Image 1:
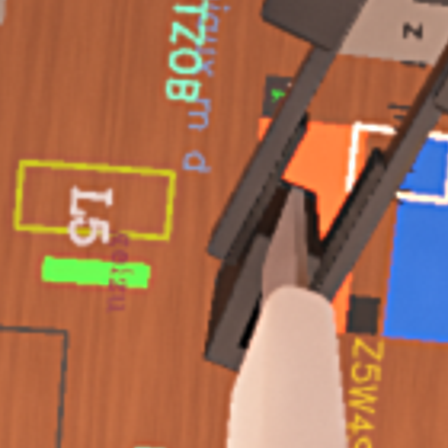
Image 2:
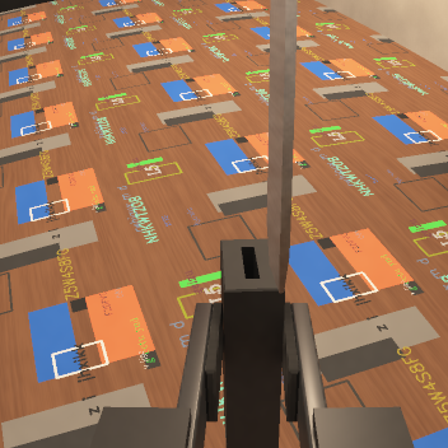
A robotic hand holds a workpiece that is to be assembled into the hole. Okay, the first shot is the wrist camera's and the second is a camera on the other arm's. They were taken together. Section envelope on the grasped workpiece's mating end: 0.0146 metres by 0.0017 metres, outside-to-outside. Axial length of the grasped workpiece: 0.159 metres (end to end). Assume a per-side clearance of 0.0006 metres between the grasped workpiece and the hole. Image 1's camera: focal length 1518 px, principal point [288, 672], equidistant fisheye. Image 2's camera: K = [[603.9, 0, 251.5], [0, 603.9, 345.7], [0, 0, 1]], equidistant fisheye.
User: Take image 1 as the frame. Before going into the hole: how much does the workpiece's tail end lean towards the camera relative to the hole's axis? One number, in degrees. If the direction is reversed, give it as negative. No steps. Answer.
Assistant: 0
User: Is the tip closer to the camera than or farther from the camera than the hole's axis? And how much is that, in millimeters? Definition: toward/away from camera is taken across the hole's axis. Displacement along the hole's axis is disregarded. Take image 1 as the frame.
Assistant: Closer, 18.2 mm
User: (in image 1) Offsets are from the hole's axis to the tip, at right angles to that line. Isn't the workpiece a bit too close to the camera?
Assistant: Yes
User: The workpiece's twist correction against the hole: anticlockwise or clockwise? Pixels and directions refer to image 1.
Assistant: The twist correction is clockwise.
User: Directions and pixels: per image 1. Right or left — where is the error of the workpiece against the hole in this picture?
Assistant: Right
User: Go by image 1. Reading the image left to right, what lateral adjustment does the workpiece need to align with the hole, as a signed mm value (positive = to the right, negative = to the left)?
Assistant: -3.1 mm
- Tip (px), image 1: [283, 217]
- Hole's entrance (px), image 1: [262, 310]
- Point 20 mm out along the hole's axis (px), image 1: [260, 346]
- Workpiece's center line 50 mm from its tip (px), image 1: [282, 304]
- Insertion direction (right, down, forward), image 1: [0.00, -0.51, 0.86]
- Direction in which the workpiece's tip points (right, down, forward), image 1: [0.00, -0.51, 0.86]
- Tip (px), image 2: [276, 278]
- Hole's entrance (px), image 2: [249, 261]
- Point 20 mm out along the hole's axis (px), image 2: [250, 173]
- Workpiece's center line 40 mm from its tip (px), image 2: [281, 61]
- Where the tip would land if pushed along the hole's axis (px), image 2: [275, 302]
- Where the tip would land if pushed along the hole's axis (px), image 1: [283, 210]
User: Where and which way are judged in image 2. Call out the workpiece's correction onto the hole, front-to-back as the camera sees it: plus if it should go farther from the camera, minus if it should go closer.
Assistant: +17.6 mm
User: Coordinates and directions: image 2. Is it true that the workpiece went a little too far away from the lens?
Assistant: No
